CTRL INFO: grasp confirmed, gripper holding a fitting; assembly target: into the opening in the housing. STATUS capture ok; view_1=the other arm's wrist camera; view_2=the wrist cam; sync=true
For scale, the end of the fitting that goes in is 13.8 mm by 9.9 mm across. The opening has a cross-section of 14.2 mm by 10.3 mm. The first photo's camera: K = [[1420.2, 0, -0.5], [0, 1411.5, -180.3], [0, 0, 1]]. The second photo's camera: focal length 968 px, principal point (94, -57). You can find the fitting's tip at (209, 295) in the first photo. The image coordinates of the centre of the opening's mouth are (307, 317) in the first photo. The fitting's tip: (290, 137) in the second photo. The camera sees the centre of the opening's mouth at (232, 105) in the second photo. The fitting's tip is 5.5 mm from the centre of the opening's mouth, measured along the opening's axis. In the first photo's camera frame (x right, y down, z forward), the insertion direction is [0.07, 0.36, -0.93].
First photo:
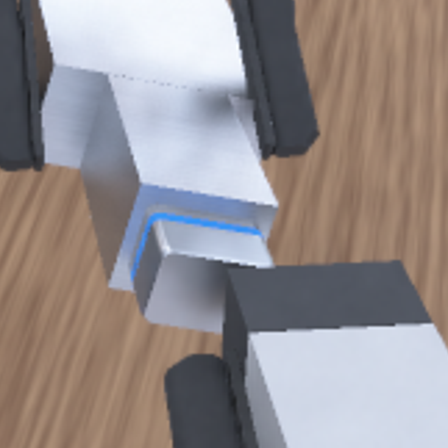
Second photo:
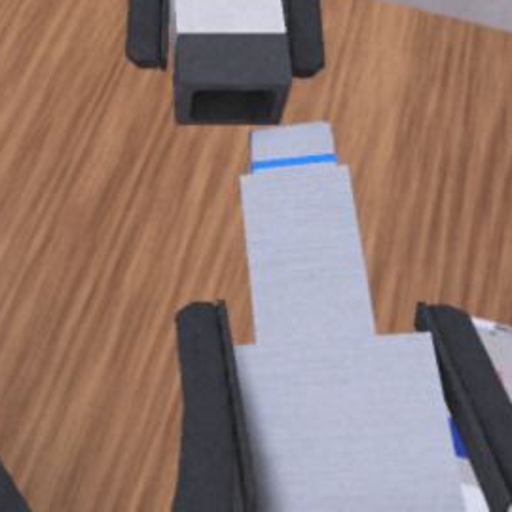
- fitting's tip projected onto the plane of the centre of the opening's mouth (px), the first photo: (220, 329)
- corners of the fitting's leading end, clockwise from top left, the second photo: (248, 129), (328, 120), (331, 144), (255, 152)
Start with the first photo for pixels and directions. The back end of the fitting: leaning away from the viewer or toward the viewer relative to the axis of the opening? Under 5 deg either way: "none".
none
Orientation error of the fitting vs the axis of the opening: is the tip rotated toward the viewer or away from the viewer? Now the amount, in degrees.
2 deg toward
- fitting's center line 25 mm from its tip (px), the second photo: (310, 288)
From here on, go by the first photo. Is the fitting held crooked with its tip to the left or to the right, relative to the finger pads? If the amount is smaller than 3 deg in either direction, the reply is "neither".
neither
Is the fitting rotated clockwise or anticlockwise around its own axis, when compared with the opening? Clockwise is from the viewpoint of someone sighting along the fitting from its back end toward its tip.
anticlockwise
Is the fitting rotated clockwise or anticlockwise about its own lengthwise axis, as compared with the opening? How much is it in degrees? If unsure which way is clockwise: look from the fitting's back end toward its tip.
14 deg anticlockwise
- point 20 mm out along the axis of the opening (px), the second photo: (242, 217)
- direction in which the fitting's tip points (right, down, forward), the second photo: [0.00, -0.81, 0.59]
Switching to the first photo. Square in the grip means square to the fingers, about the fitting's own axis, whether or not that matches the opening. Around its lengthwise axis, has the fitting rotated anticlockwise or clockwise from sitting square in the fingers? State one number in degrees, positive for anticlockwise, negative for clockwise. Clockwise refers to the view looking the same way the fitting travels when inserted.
+15
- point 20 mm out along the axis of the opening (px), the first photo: (262, 204)
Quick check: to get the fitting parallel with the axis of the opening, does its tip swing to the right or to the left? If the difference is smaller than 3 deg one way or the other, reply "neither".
neither
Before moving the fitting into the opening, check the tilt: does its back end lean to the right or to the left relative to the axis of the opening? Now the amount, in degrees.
1 deg left
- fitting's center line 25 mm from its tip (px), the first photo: (166, 170)
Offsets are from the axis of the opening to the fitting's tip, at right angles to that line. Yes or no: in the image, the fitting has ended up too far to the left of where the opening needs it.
Yes
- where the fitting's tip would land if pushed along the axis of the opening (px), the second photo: (286, 108)
